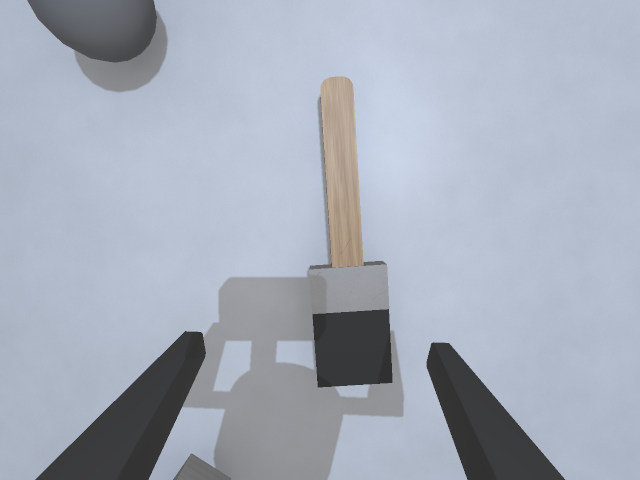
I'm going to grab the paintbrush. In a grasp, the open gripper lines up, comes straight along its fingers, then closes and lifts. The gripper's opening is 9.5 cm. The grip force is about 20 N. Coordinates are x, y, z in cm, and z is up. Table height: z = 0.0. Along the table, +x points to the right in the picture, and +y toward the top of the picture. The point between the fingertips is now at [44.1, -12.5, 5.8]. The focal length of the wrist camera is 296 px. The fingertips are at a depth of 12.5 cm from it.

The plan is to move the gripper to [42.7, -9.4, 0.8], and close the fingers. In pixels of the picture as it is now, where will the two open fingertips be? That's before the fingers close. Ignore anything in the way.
[211, 254] and [374, 261]

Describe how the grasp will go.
A finger hits the paintbrush on the way in.
